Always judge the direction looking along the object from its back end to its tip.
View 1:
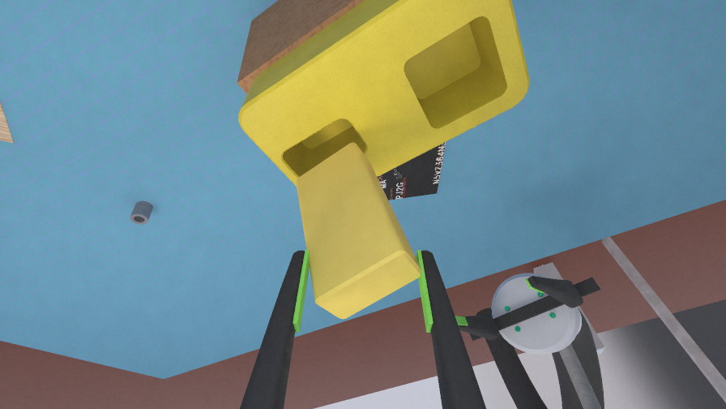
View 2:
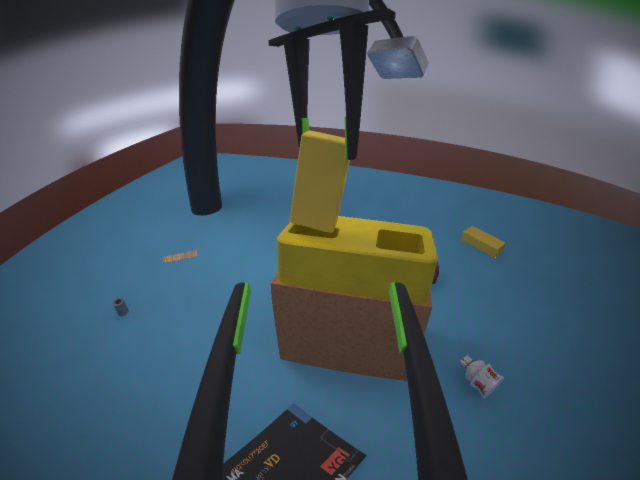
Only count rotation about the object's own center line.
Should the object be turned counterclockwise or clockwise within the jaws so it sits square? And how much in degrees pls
31° clockwise
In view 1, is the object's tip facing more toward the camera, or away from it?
away
